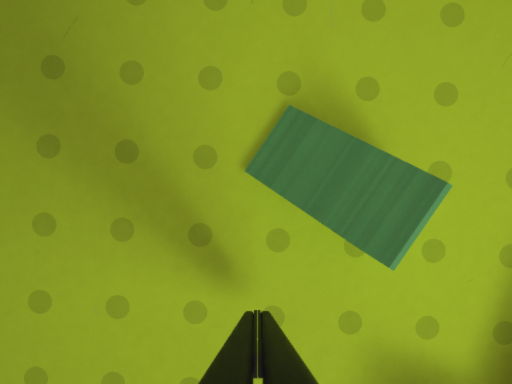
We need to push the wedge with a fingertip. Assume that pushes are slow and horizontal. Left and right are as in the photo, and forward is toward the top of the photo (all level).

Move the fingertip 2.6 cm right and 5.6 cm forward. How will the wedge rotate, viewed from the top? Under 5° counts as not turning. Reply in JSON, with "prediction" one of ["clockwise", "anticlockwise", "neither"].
{"prediction": "clockwise"}
